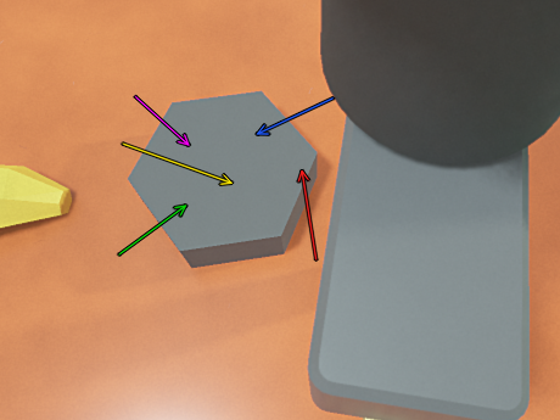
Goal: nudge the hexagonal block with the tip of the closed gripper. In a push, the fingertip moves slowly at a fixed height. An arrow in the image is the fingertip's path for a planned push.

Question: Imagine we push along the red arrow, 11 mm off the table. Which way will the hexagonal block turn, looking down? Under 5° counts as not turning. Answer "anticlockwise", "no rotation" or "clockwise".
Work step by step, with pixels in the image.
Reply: The push goes from (316, 259) to (301, 170).
In the image, it goes mostly up.
The center of mass is at (227, 177).
The push's line passes right of the center of mass.
Pushing up, right of the center of mass, turns it counterclockwise.
Answer: anticlockwise
